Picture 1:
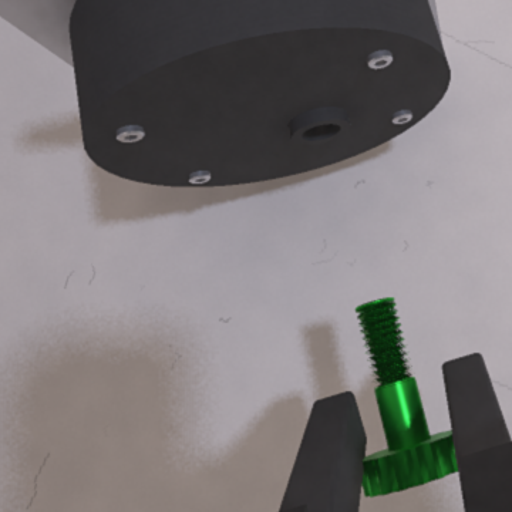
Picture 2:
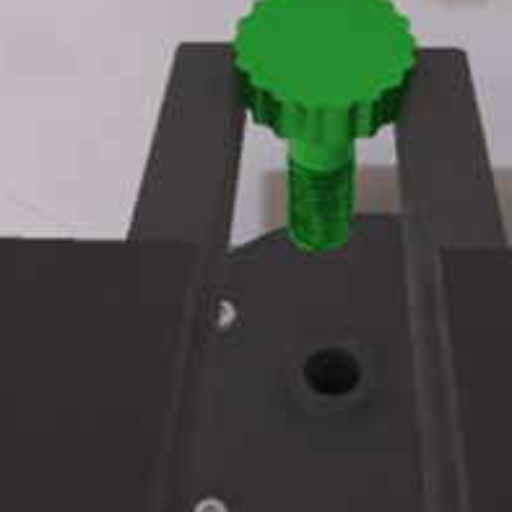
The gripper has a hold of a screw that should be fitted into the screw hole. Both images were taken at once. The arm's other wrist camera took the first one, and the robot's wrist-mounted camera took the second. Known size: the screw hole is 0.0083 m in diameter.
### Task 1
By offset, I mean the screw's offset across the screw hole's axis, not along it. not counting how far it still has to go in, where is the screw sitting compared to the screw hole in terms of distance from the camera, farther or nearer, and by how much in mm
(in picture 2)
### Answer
nearer, 3 mm
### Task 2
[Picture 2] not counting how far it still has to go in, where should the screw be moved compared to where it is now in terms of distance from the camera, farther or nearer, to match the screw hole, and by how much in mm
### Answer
farther, 3 mm
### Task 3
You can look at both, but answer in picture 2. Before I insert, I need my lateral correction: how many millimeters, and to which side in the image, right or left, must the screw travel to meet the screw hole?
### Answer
2 mm, right
